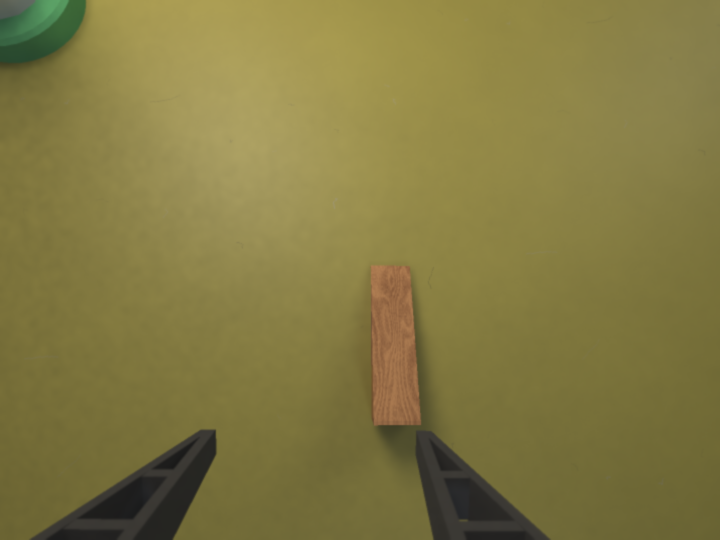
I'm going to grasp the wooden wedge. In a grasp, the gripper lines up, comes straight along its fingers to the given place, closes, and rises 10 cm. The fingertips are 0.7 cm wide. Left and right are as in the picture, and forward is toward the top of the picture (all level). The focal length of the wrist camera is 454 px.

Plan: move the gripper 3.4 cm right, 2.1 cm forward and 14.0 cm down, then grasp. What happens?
It's held firmly, and lifts cleanly.

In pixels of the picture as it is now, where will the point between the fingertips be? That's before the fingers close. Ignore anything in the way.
[397, 366]

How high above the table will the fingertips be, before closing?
1.9 cm
